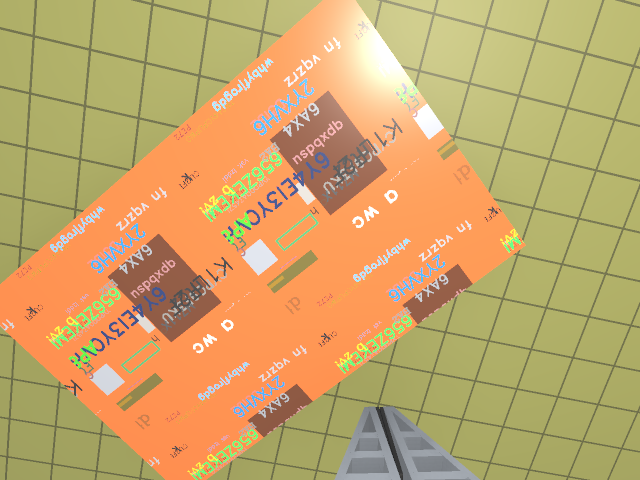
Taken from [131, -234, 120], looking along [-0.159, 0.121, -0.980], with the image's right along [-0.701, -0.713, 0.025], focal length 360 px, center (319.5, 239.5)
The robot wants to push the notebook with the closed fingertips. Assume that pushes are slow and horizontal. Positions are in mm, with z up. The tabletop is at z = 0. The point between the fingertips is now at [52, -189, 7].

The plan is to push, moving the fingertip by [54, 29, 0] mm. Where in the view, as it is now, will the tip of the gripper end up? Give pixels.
[212, 372]

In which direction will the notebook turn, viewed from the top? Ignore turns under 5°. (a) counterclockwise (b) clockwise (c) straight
b
